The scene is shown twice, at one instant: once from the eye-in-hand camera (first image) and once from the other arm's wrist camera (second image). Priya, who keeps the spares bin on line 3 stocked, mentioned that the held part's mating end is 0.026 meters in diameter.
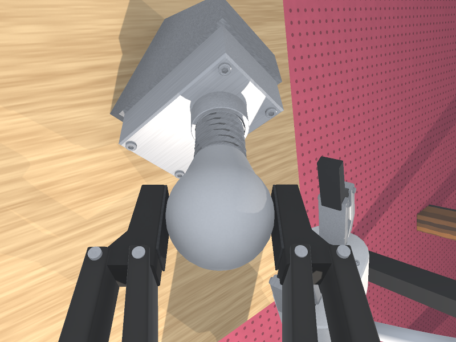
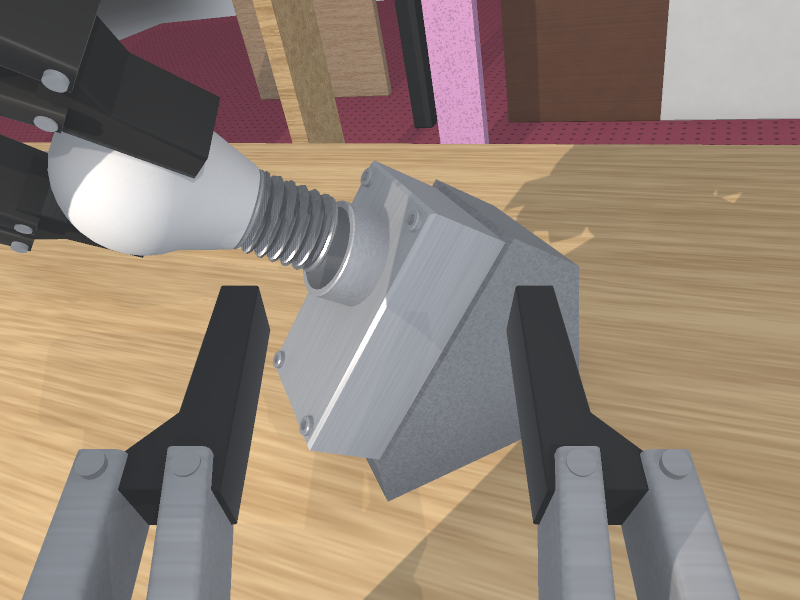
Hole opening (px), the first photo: (220, 130)
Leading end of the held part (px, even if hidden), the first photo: (220, 128)
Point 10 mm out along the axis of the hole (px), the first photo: (221, 143)
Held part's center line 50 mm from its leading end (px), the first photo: (220, 205)
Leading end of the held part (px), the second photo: (320, 234)
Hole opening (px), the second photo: (326, 247)
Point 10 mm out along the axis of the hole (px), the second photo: (298, 238)
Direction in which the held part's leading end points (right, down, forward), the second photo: [0.83, 0.26, 0.50]
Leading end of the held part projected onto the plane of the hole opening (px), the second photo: (327, 237)
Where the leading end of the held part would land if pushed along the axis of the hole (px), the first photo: (219, 125)
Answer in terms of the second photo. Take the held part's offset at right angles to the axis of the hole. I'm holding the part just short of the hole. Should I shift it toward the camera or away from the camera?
I should shift it toward the camera.
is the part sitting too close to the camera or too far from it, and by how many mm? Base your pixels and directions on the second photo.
too far from the camera, 2 mm
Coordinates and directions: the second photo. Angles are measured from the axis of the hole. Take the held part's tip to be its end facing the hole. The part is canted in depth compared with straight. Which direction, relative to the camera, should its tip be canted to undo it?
Away from the camera
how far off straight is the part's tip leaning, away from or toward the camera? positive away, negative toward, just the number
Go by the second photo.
-3.2°
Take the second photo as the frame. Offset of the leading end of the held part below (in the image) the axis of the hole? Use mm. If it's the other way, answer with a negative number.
-3
